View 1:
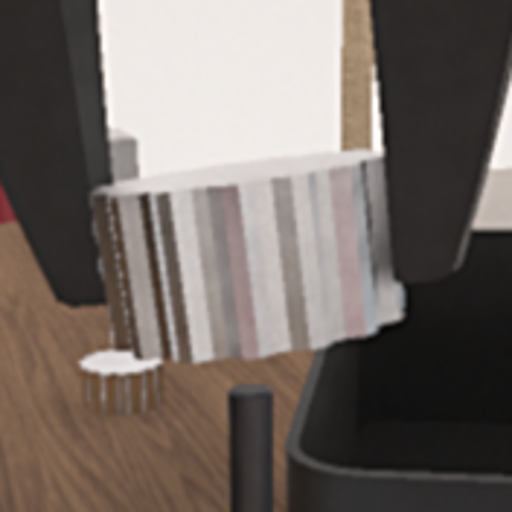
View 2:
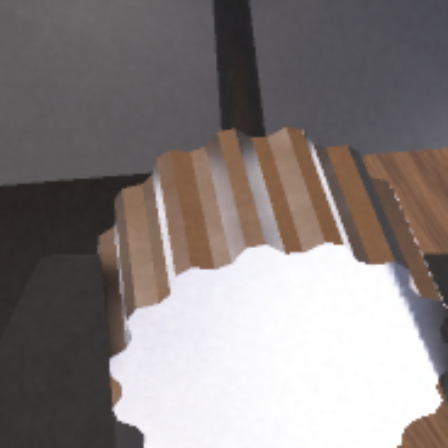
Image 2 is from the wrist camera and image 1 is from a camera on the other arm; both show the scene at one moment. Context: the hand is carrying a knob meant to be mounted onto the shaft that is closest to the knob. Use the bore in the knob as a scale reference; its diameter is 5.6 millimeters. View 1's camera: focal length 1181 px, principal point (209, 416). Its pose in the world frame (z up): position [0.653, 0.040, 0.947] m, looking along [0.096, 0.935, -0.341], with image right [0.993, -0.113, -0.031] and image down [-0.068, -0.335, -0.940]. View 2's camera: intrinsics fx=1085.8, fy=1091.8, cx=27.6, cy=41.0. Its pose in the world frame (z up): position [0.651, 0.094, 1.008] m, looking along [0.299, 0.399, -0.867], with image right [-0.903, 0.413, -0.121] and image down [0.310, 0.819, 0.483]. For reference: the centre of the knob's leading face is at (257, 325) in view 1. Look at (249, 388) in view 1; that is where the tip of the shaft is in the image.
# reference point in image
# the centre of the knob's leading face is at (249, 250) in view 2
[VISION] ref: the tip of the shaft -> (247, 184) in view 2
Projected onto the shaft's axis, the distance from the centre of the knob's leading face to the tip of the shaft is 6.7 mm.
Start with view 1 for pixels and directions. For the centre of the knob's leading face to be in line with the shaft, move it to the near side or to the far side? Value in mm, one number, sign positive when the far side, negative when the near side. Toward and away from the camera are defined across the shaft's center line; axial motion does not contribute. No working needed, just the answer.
-3.8

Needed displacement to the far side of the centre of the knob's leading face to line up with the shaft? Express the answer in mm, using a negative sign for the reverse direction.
-3.8

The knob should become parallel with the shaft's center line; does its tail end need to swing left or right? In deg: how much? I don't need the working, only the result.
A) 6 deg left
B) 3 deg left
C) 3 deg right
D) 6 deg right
D

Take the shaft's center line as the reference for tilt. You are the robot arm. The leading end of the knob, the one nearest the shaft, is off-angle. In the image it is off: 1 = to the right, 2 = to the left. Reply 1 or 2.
1
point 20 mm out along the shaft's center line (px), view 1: (247, 213)
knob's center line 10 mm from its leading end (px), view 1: (246, 240)
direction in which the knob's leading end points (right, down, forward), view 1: [0.13, 0.95, 0.27]
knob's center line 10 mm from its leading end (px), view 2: (265, 315)
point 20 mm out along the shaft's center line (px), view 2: (260, 315)
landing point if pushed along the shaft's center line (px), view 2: (245, 210)
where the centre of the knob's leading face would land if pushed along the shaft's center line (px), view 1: (258, 380)
